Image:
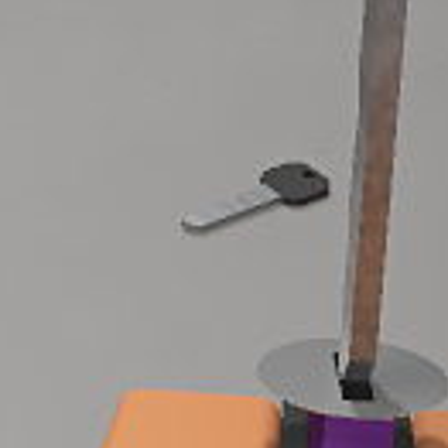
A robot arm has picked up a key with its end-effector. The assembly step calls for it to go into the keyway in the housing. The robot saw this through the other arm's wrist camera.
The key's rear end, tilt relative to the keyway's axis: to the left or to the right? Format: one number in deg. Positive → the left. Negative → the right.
0
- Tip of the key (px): [353, 374]
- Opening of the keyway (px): [353, 376]
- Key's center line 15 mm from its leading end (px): [369, 185]
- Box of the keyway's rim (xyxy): [332, 352, 375, 402]
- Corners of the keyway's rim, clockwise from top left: [332, 352], [362, 353], [375, 402], [342, 401]
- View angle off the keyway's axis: 67 deg
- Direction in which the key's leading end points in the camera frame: [-0.06, 0.97, 0.23]
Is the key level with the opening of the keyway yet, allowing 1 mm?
Yes
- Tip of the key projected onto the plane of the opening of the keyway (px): [353, 376]
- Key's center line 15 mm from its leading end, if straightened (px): [368, 185]
